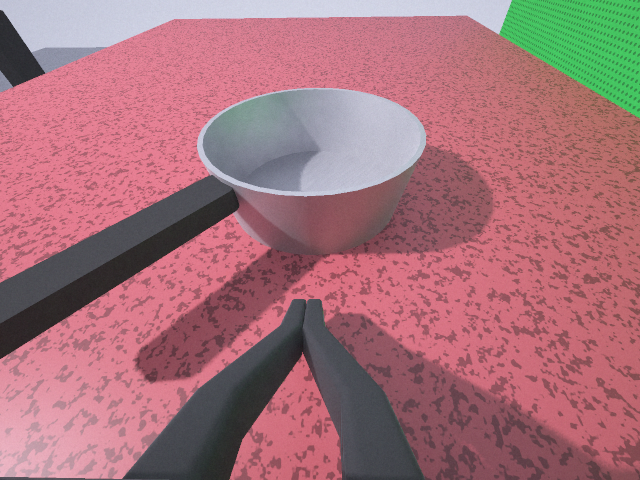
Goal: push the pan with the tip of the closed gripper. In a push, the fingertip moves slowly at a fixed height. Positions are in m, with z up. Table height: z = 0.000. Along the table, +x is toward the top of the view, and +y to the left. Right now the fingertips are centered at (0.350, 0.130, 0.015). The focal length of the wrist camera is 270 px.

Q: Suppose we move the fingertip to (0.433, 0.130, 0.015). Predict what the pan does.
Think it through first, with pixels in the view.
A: The push goes from (306, 313) to (310, 206).
In the view, it goes mostly up.
The center of mass is at (307, 176). Projected to the push's height, it's at (307, 183).
The push's line passes through the center of mass.
Pushing up, through the center of mass, slides it with almost no turn.
Answer: It slides along with almost no turn.
